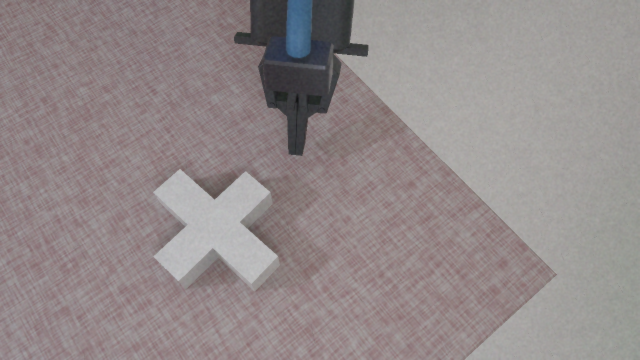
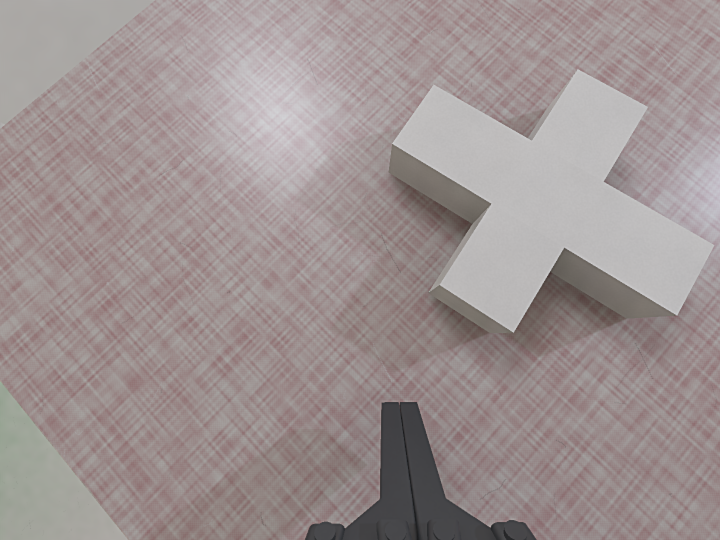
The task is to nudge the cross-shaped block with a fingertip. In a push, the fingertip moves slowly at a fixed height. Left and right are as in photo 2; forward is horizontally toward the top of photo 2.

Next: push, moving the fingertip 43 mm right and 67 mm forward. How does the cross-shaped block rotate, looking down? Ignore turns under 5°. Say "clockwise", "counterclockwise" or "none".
none
